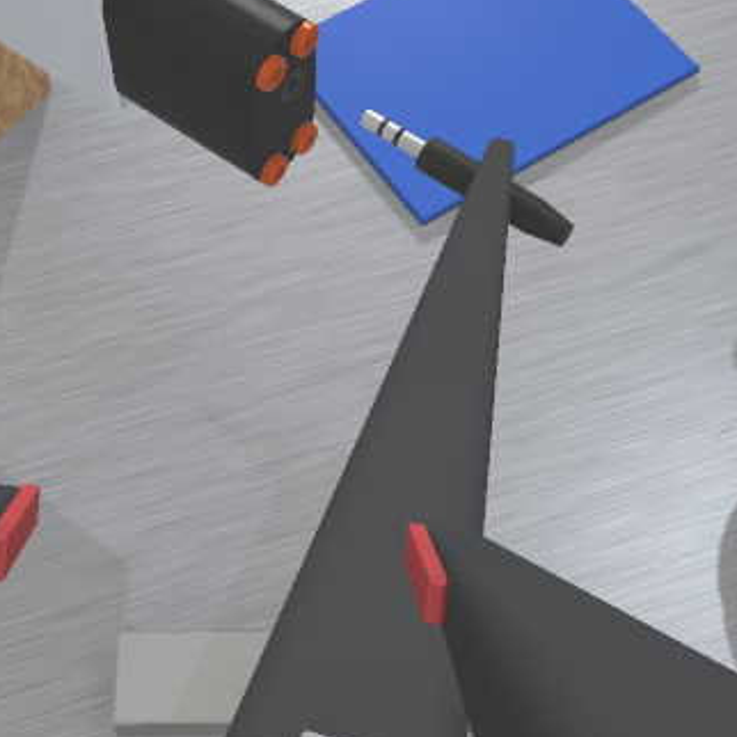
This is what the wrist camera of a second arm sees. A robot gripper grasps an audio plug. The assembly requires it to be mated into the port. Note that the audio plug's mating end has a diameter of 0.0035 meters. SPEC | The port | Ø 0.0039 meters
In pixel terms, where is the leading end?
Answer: (363, 116)

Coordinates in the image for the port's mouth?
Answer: (292, 85)

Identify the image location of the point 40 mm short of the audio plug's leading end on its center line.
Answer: (547, 224)

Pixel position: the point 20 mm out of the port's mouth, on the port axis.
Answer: (378, 137)

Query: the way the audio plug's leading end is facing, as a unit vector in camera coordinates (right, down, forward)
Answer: [-0.79, -0.51, 0.33]

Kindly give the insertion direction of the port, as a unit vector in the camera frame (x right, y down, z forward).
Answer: [-0.79, -0.51, 0.33]

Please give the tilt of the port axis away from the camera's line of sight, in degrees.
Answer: 67°

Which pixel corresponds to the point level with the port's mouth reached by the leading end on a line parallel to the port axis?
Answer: (299, 78)

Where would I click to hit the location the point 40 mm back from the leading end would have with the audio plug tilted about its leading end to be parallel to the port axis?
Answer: (547, 224)
